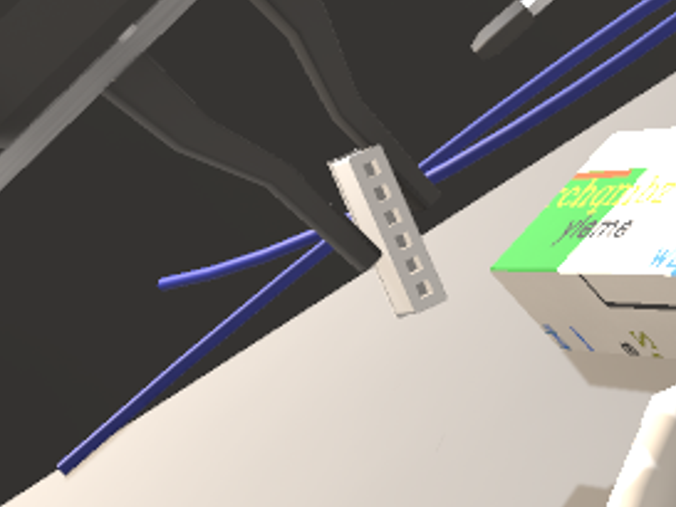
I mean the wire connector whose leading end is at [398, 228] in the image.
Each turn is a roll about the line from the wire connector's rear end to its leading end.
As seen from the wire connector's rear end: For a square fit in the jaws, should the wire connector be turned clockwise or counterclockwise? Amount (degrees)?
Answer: Clockwise, 21 degrees

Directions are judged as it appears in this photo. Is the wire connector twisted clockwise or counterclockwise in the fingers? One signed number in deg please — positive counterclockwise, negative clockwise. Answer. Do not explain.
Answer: -21
